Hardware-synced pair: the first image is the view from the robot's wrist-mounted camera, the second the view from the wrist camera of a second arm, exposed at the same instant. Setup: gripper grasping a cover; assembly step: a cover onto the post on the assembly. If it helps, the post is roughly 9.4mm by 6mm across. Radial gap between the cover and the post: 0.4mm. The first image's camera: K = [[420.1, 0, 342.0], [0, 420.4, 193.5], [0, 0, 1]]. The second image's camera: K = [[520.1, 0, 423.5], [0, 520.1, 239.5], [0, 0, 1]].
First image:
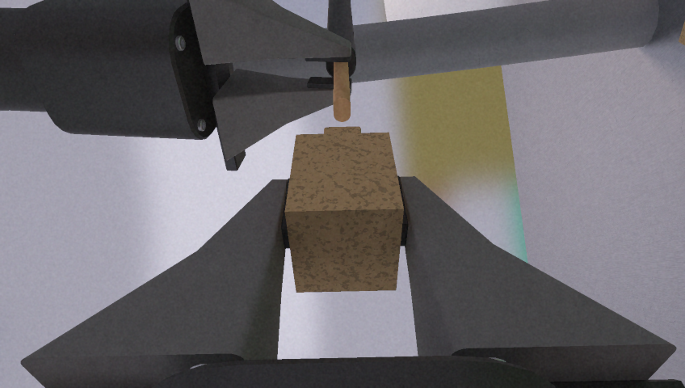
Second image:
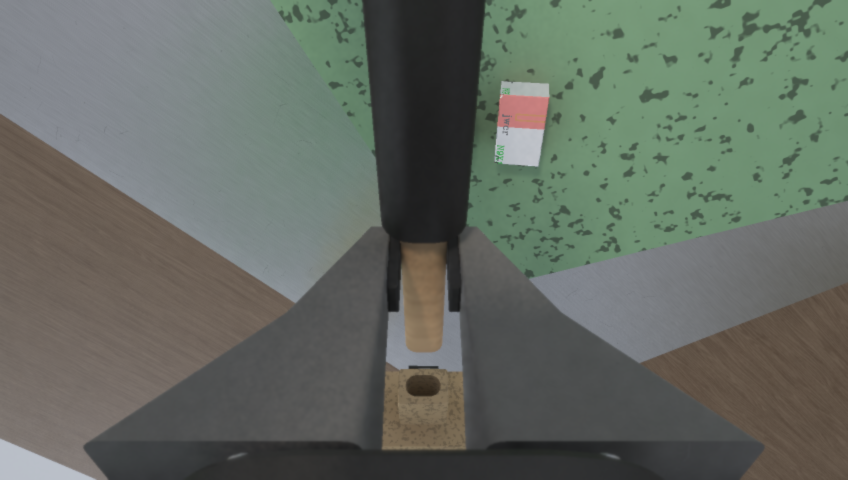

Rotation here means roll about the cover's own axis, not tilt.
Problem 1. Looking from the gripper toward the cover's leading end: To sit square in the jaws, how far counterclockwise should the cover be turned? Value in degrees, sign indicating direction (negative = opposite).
0
